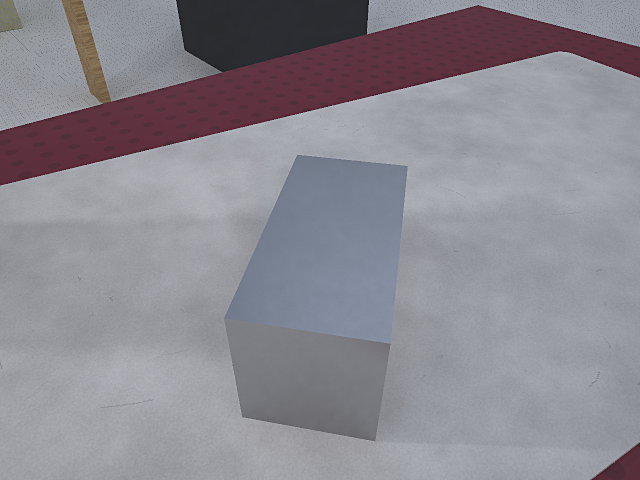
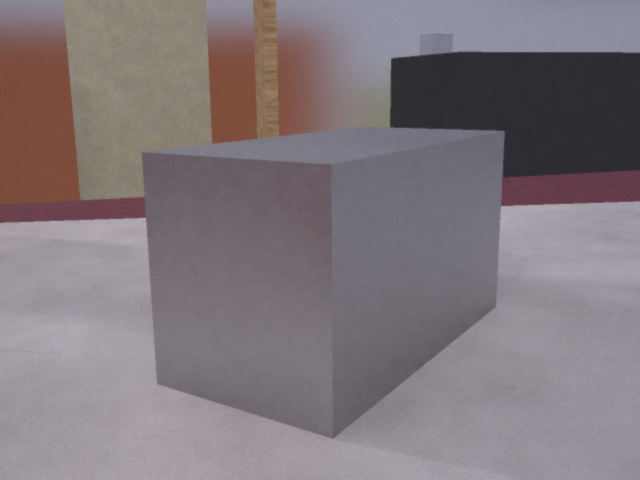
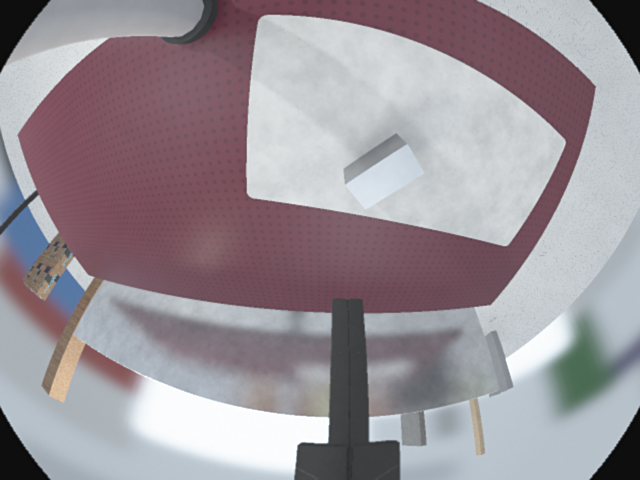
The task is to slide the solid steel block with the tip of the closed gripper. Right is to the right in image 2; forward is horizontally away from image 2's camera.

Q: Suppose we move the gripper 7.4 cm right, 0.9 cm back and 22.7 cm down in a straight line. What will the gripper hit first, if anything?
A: The solid steel block
